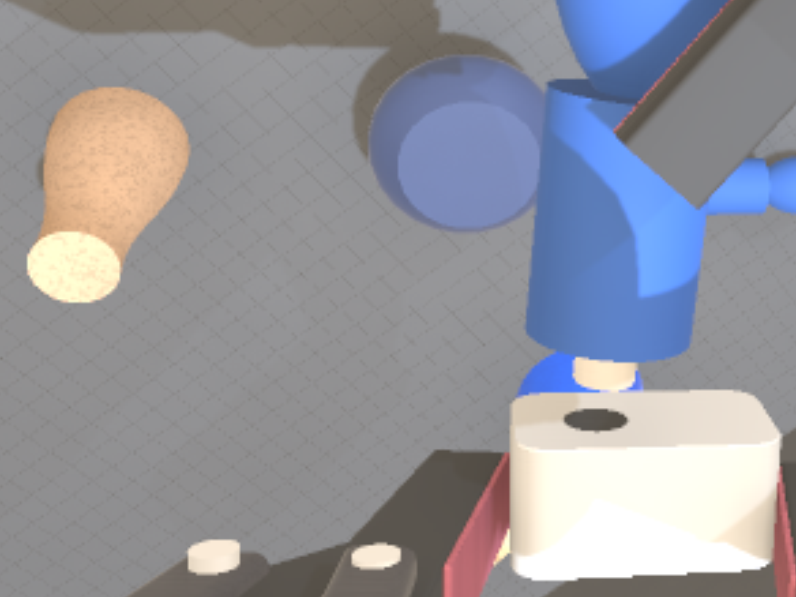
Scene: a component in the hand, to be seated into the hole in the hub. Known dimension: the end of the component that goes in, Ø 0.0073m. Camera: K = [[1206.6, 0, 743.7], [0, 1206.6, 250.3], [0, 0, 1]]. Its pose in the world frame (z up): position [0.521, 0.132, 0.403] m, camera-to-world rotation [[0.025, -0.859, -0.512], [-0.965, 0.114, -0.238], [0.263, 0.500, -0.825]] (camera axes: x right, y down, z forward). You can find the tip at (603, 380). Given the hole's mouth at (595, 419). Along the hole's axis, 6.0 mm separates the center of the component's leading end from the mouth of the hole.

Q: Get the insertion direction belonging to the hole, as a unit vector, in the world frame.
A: [-0.95, 0.11, 0.30]
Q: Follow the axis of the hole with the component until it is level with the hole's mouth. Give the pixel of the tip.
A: (602, 427)
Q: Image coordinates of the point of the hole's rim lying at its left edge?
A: (563, 419)
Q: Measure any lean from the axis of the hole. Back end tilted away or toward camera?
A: toward
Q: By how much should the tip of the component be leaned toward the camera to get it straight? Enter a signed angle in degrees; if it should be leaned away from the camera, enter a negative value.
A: 2°
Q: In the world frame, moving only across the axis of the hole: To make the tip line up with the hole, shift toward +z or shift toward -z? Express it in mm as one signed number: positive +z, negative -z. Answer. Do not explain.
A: -2.5
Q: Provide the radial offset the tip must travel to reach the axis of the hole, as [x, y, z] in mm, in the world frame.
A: [-0.7, 0.4, -2.5]
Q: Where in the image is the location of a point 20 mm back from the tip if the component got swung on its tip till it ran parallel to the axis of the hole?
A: (608, 215)
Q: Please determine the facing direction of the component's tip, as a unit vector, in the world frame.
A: [-0.95, 0.17, 0.25]
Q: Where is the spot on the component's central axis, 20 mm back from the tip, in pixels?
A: (620, 217)
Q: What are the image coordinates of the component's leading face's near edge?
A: (603, 391)
